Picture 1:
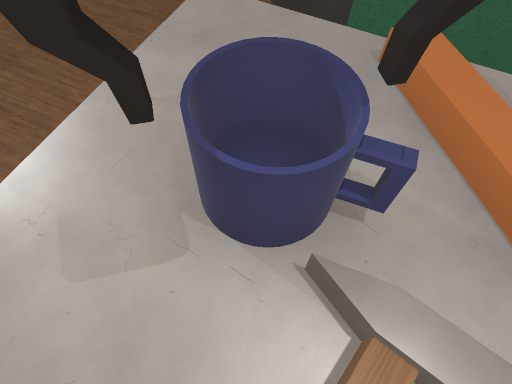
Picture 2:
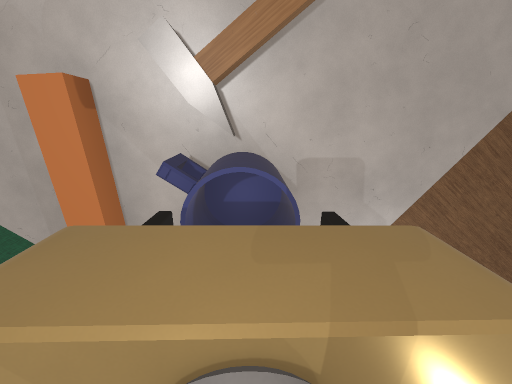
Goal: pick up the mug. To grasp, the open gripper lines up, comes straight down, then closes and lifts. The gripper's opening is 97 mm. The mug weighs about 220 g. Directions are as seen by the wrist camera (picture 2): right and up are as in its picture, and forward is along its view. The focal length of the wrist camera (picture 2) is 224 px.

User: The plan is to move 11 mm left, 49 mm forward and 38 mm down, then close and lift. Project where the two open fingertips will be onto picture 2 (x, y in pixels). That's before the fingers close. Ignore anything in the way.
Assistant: [181, 256] and [292, 256]

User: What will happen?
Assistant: It slips out as the fingers close.

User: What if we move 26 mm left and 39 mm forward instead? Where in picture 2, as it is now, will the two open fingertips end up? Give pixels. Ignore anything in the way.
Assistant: [158, 213] and [276, 213]

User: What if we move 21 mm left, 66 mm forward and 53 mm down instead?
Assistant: [176, 266] and [278, 266]

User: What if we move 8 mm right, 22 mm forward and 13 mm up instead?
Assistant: [194, 198] and [322, 199]

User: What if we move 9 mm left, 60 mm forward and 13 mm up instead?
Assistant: [186, 196] and [292, 197]

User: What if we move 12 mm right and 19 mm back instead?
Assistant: [182, 223] and [351, 223]

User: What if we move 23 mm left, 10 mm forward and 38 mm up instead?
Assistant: [145, 162] and [284, 164]

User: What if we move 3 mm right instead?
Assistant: [177, 219] and [325, 219]

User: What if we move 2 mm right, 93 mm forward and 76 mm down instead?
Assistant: [207, 280] and [297, 279]
